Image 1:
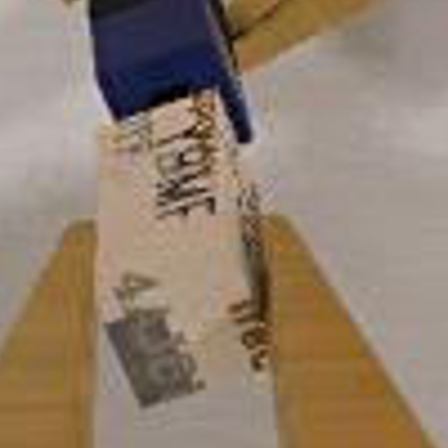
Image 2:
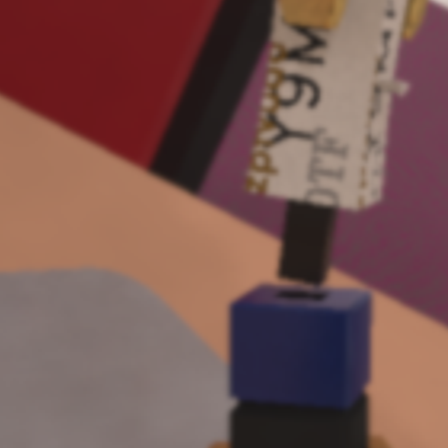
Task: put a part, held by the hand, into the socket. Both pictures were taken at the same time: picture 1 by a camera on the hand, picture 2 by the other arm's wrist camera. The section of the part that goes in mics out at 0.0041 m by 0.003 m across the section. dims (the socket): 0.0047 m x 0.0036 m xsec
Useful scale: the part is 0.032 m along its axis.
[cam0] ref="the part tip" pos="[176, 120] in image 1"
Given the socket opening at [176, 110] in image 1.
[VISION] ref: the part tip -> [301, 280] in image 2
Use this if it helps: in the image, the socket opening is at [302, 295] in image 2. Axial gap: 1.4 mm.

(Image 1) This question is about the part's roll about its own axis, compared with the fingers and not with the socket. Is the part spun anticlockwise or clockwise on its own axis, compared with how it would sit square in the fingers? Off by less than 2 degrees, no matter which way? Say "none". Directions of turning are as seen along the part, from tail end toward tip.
Anticlockwise
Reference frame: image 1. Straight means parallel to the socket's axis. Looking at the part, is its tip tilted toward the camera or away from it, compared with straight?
away
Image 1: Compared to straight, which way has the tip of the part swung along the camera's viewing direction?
Away from the camera
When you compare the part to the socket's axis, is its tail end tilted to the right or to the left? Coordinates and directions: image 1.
Left
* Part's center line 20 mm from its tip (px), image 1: [180, 240]
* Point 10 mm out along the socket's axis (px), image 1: [187, 177]
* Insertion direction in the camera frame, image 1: [-0.07, -0.51, 0.85]
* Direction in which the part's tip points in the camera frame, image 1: [0.00, -0.42, 0.91]
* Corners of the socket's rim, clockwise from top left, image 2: [272, 297], [282, 290], [331, 293], [322, 300]
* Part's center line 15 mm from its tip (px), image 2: [325, 117]
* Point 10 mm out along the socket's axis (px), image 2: [303, 187]
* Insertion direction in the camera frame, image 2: [0.00, 0.97, 0.23]
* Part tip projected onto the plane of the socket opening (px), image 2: [301, 295]
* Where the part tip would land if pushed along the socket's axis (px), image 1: [174, 111]
